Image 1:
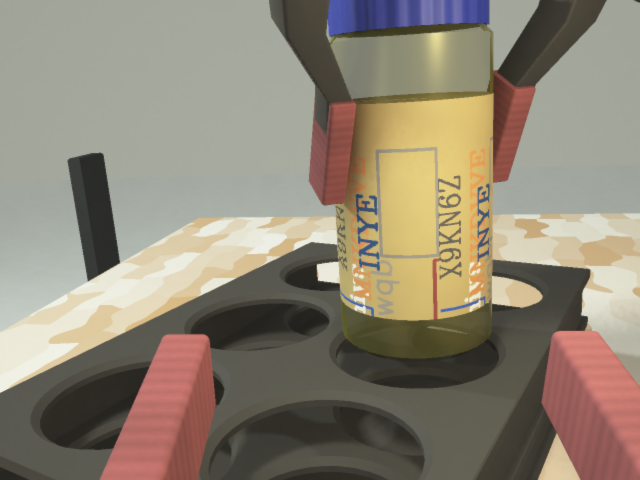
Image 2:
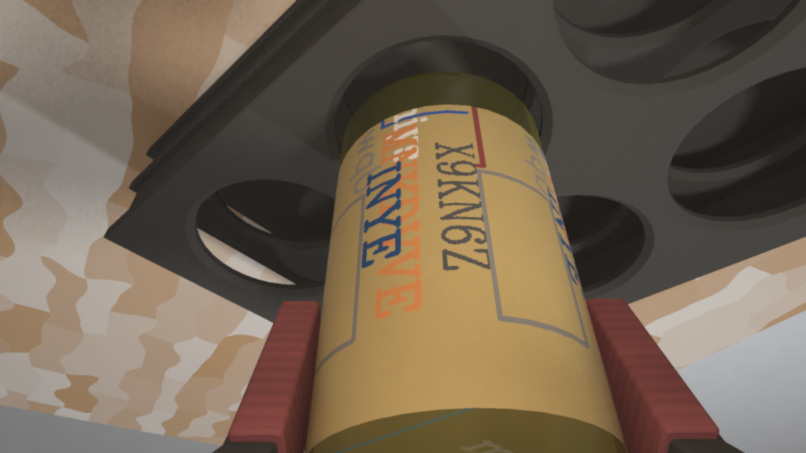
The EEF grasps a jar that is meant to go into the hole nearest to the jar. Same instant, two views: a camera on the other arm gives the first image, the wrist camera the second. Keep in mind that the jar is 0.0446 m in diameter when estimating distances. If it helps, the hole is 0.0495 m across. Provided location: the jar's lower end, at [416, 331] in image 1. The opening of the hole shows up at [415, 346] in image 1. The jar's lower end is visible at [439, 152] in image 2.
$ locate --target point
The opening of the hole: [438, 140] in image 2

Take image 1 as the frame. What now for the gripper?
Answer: It's lined up and straight, so guide it straight in.
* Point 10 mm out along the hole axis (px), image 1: [414, 316]
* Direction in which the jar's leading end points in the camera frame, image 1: [0.07, 0.96, 0.26]
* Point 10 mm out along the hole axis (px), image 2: [440, 168]
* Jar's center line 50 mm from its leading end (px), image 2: [453, 346]
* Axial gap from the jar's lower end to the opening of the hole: 5.0 mm
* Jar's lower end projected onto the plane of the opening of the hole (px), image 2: [438, 139]
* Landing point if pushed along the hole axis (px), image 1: [416, 346]
